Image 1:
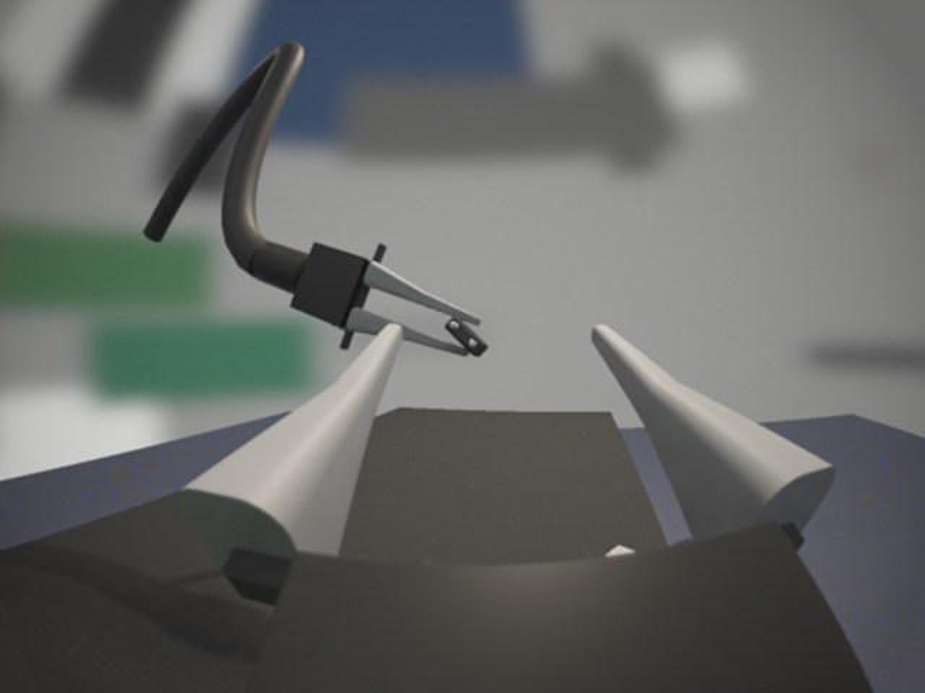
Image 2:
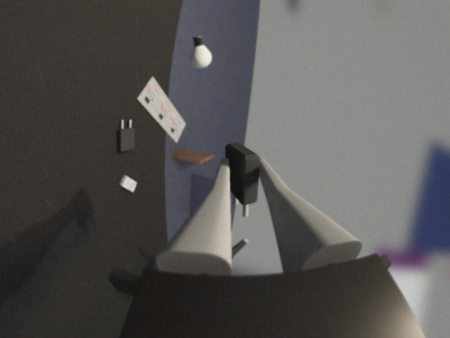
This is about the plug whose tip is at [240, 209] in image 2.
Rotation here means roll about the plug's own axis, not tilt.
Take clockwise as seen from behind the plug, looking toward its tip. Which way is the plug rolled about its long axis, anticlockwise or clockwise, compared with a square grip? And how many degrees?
anticlockwise, 23°
